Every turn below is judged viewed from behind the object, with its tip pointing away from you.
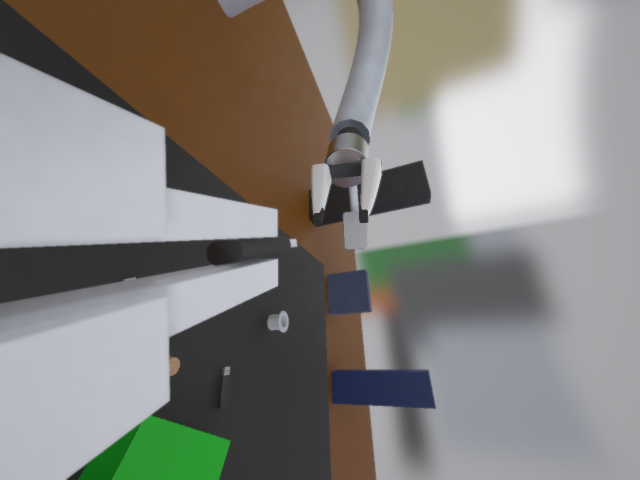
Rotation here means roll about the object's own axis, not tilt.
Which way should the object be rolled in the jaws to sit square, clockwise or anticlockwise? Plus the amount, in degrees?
11° clockwise
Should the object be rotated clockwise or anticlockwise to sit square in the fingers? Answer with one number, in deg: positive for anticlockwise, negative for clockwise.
-11
